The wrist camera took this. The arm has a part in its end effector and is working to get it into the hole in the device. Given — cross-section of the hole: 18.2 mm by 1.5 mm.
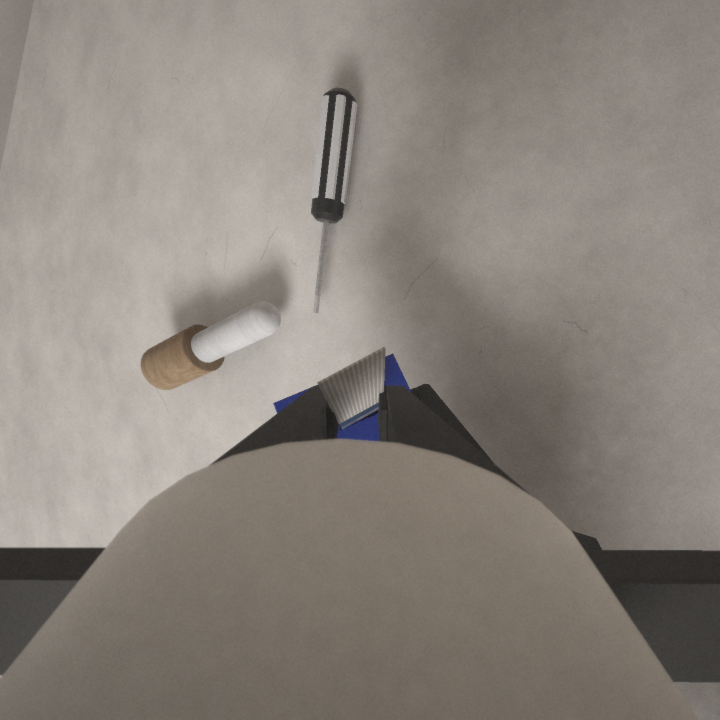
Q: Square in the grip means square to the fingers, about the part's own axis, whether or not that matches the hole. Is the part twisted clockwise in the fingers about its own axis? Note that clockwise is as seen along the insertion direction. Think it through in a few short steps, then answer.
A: Across its tip, its midline runs from (341, 428) to (382, 405)
Square in the fingers, that would run from (338, 416) to (386, 416)
So it's rolled about 29° counterclockwise
Answer: No

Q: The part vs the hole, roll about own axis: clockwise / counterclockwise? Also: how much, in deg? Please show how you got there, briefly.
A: Across its tip, its midline runs from (341, 428) to (382, 405)
Matched to the hole, that would run from (340, 426) to (383, 407)
So it's rolled about 5° counterclockwise
Answer: Counterclockwise, 5°

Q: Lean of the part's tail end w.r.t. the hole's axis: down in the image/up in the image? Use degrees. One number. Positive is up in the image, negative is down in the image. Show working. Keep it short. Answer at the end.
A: Tip at (362, 416)
50 mm back along its center line: (353, 376)
If it were straight, that would be at (368, 392)
The difference has a component of 16.7 px up in the image
At about 3.95 px/mm, that's 16.7 / 3.95 = 4.2 mm
Its tail end leans asin(4.2 / 50) = 5° that way, so its tip points down in the image
Answer: 5

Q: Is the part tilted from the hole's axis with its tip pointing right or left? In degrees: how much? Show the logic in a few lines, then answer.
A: Tip at (362, 416)
50 mm back along its center line: (353, 376)
If it were straight, that would be at (368, 392)
The difference has a component of 14.6 px left
At about 4.02 px/mm, that's 14.6 / 4.02 = 3.6 mm
Its tail end leans asin(3.6 / 50) = 4° that way, so its tip points right
Answer: Right, 4°

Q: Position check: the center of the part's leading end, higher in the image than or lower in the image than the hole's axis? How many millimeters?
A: Higher, 0.2 mm

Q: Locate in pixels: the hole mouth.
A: (362, 417)

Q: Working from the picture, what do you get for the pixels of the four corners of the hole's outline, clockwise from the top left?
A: (339, 425), (383, 406), (384, 410), (340, 429)

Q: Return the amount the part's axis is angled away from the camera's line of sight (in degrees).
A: 12°

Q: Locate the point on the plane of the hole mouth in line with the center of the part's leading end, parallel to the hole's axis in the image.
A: (362, 417)
